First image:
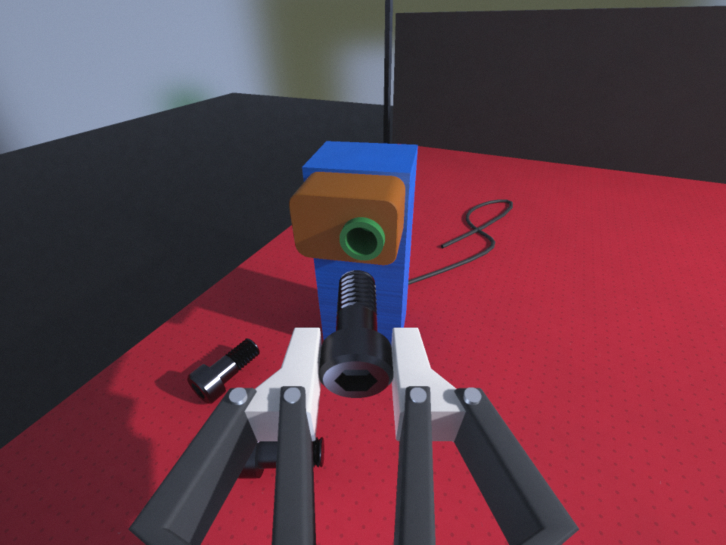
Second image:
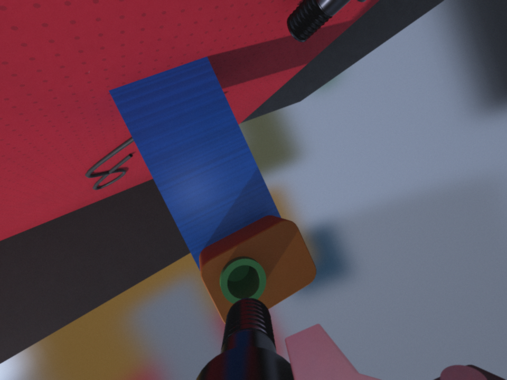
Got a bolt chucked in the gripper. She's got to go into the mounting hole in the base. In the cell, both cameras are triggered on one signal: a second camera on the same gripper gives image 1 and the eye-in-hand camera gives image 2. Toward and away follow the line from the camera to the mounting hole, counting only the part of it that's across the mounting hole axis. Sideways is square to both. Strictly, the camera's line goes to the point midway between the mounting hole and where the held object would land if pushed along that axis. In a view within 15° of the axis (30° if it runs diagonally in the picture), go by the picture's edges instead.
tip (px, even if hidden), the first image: (357, 283)
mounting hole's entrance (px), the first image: (361, 241)
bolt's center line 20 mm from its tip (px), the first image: (356, 318)
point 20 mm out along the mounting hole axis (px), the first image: (352, 264)
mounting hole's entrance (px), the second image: (243, 282)
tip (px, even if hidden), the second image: (248, 318)
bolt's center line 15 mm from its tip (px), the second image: (248, 345)
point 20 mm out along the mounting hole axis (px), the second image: (253, 299)
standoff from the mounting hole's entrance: 31.9 mm
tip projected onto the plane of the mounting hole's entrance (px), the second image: (234, 286)
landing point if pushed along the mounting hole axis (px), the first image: (371, 243)

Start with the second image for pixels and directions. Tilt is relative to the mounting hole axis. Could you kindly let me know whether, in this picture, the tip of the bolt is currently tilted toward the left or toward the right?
The tip is tilted toward the right.

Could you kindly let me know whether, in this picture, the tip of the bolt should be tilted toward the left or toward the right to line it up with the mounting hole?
The tip should be tilted toward the left.

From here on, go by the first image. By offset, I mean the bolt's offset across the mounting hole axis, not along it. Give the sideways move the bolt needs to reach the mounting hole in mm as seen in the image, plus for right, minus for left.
-4.9 mm

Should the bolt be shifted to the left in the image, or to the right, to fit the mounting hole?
It should be shifted to the left.
